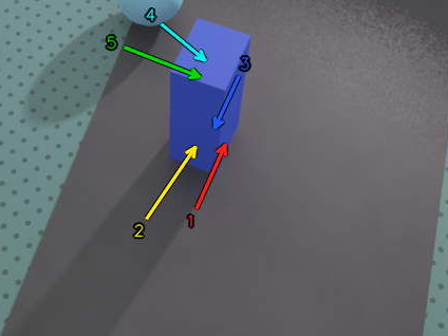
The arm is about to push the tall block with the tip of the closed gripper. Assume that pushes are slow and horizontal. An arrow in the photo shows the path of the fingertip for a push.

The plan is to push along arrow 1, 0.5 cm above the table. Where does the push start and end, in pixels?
From [196, 207] to [224, 145]

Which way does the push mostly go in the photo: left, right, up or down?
up

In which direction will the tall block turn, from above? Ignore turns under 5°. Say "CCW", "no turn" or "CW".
CCW
